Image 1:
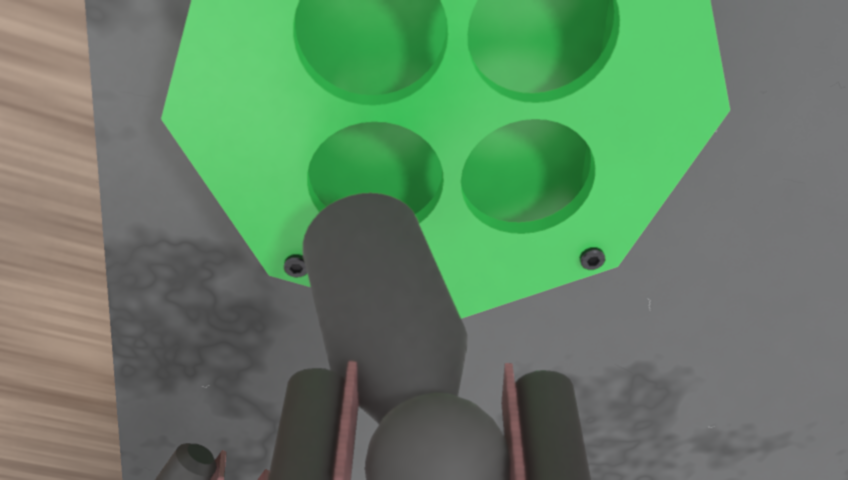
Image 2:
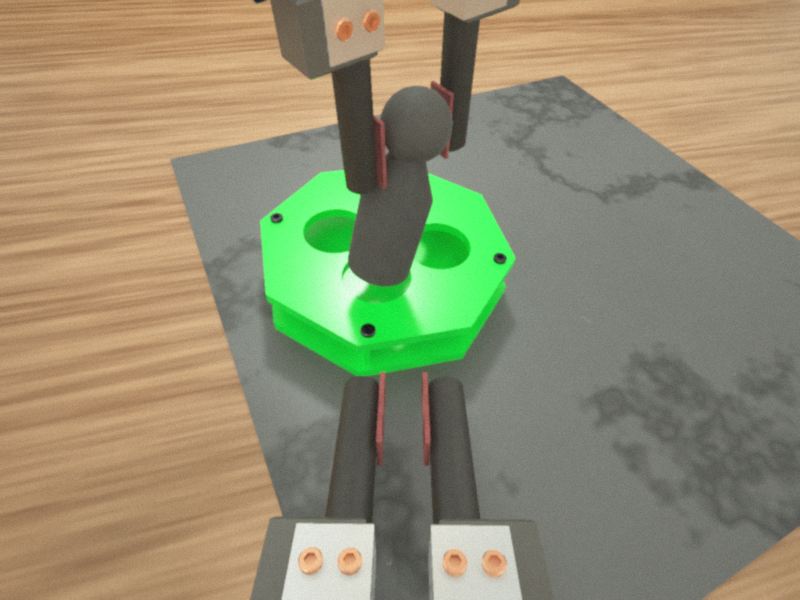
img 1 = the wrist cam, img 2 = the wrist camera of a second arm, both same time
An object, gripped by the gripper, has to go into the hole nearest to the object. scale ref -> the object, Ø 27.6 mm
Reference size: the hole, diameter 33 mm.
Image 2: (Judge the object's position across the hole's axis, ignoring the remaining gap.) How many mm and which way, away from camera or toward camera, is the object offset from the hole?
7 mm toward the camera.

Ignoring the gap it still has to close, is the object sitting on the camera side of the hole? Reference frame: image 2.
Yes

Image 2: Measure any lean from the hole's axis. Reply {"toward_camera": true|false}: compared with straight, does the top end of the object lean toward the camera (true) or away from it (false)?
{"toward_camera": false}

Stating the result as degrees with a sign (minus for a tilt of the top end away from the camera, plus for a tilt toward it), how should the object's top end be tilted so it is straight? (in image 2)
+6°

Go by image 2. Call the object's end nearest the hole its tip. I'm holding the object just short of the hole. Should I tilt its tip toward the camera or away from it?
Away from the camera.

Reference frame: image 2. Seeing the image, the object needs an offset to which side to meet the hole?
The left

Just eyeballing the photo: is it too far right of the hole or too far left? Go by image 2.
It's too far right.

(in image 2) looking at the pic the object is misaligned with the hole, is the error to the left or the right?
to the right

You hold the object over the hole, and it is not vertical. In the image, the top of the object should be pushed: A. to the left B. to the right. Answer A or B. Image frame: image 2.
A

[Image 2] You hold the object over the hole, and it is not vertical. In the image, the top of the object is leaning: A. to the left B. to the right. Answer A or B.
B

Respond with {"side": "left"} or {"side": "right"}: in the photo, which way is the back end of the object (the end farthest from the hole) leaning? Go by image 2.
{"side": "right"}
